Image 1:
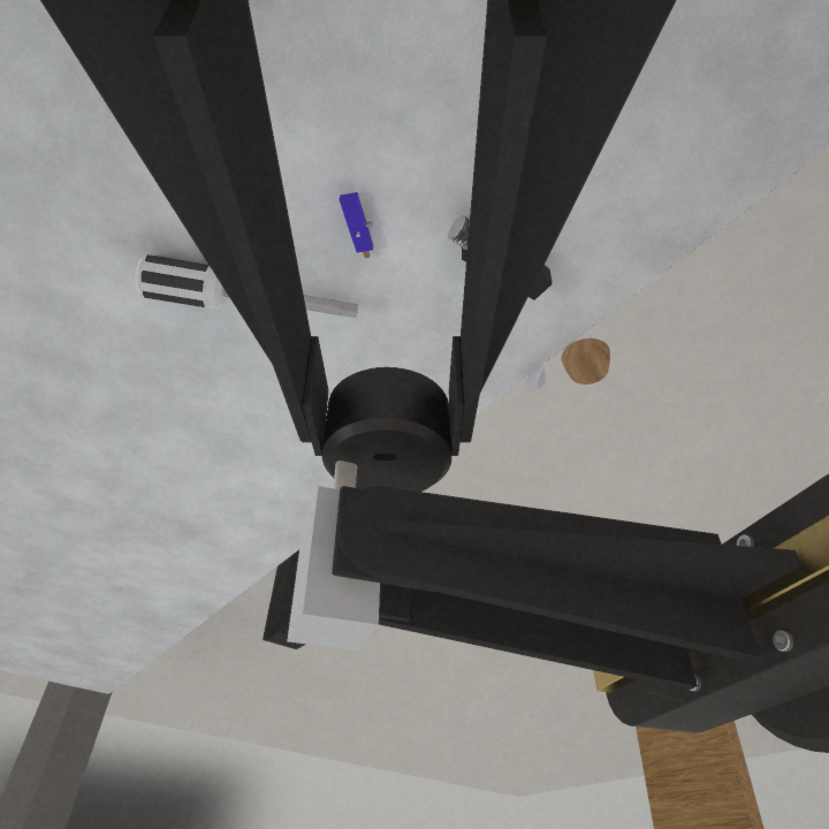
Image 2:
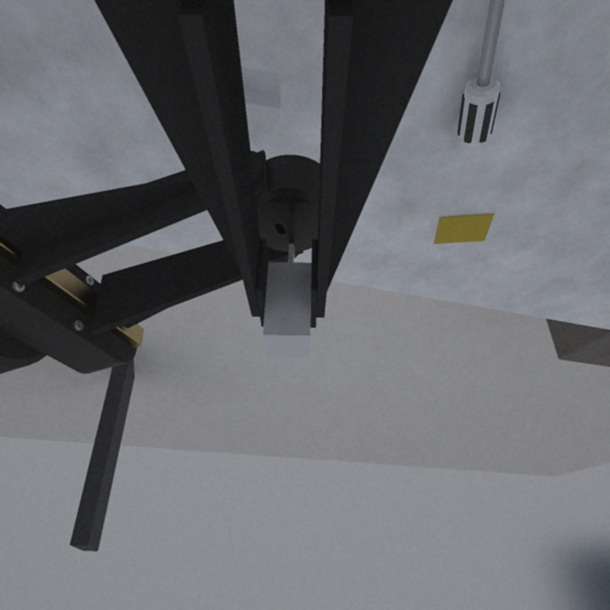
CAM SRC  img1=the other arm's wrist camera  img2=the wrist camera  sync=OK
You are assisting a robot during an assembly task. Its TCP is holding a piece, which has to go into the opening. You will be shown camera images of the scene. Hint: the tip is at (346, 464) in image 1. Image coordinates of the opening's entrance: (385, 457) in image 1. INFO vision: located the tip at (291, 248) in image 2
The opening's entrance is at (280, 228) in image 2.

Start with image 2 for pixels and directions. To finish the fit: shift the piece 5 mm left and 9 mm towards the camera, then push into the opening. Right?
Not yet. Roll the piece 20 degrees counterclockwise, as seen from its rear end. Then make that move, and push it straight in.
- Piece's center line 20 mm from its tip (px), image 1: (340, 530)
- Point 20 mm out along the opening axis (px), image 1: (382, 522)
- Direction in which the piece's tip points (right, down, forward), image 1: [0.00, -0.76, 0.65]
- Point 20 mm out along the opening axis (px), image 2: (277, 269)
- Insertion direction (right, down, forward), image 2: [0.02, -0.84, 0.55]
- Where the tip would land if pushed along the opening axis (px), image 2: (291, 244)
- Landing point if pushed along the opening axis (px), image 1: (347, 459)
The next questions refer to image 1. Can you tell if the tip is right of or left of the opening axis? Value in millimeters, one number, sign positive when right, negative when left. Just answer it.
-10
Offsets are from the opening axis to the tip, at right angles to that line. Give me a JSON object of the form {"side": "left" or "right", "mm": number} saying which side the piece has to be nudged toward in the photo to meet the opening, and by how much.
{"side": "right", "mm": 10}
